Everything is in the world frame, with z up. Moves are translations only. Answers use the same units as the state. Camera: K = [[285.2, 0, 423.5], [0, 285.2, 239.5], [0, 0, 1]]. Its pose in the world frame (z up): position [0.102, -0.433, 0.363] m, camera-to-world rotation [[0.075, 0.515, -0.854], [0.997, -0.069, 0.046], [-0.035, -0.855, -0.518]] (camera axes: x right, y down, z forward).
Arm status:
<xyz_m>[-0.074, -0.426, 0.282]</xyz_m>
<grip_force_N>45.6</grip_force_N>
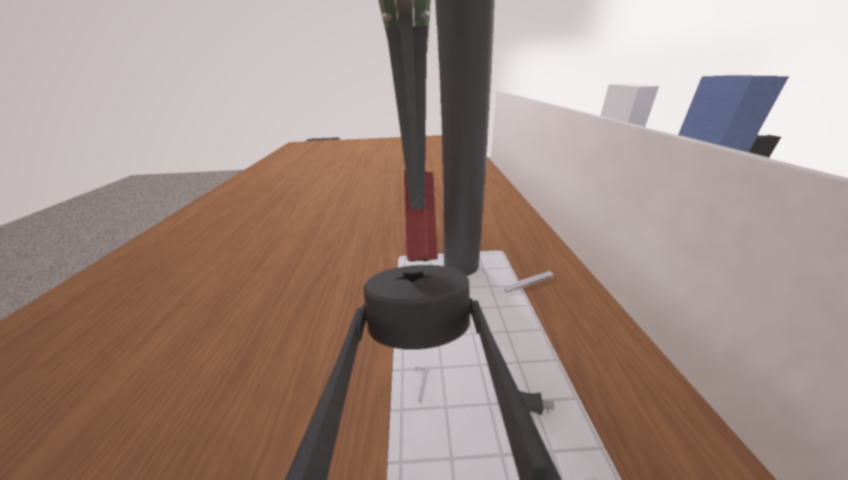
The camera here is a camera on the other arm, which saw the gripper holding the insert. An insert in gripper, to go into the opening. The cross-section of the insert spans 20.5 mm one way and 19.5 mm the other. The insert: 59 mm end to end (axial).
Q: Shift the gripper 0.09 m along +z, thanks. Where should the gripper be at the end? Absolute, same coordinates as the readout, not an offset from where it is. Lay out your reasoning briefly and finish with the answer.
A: Now at [-0.074, -0.426, 0.282]
Move by [0.000, 0.000, 0.090]
x: -0.074 + 0.000 = -0.074
y: -0.426 + 0.000 = -0.426
z: 0.282 + 0.090 = 0.372
Answer: [-0.074, -0.426, 0.372]

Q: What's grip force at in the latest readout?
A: 45.6 N
